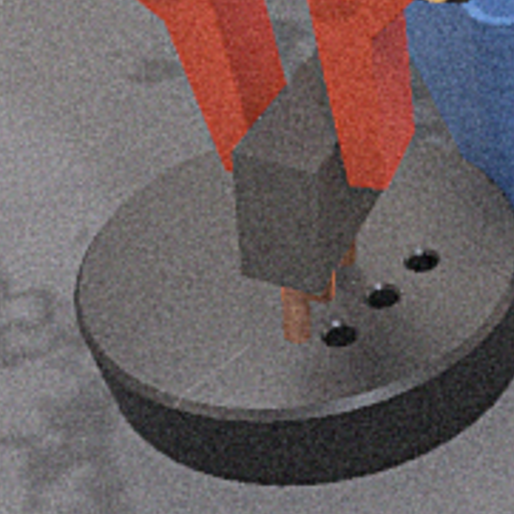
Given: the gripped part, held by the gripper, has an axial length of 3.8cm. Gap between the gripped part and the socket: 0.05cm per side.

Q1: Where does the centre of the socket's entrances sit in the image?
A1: (382, 295)

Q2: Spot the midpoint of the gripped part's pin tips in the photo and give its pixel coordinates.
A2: (321, 295)

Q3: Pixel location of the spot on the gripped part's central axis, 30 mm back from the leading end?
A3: (318, 146)

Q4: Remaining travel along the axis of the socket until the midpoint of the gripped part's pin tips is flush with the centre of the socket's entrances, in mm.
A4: 3.2 mm

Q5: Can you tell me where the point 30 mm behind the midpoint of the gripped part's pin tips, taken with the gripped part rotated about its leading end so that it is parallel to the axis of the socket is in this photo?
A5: (281, 151)

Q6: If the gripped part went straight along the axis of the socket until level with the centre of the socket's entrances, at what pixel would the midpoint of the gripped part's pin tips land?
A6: (325, 308)

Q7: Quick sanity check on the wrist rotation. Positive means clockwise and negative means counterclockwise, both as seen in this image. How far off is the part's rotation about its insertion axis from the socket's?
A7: -21.7°

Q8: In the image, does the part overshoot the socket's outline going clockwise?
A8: No.

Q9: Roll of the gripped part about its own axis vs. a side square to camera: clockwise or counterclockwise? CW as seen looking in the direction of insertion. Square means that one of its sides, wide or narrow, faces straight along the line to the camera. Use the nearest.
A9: clockwise

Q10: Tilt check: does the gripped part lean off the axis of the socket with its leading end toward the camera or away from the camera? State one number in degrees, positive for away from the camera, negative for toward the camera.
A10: -1.0

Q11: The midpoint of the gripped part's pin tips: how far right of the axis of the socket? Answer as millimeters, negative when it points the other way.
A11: -10.6

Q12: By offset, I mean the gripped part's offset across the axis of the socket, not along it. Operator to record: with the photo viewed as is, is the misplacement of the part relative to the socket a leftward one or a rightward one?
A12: Leftward

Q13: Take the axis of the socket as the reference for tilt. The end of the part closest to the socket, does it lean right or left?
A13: It leans left.

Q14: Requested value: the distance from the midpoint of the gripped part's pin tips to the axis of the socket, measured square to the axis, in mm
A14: 10.6 mm
